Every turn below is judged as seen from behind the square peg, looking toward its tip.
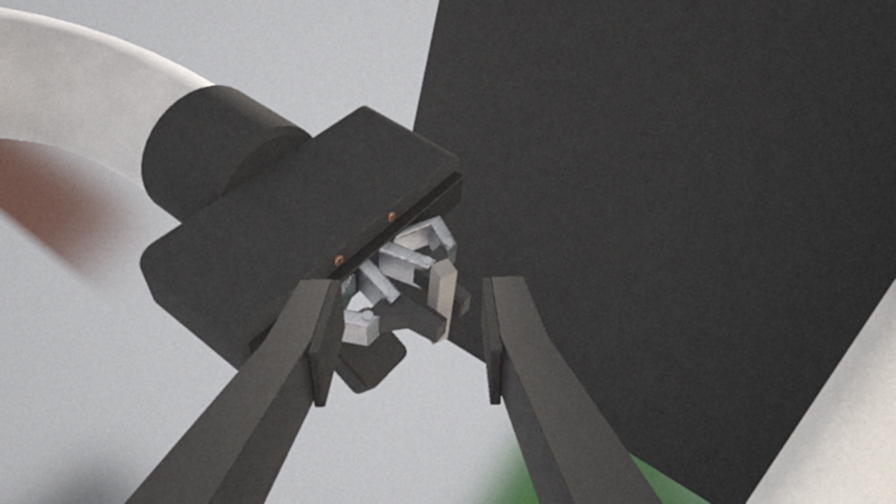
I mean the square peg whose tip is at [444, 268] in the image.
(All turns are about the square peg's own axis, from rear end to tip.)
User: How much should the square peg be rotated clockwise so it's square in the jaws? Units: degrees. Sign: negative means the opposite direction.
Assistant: 23
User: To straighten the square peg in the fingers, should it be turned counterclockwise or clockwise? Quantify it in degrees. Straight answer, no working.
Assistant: clockwise, 23°
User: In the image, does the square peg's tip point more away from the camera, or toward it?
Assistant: toward
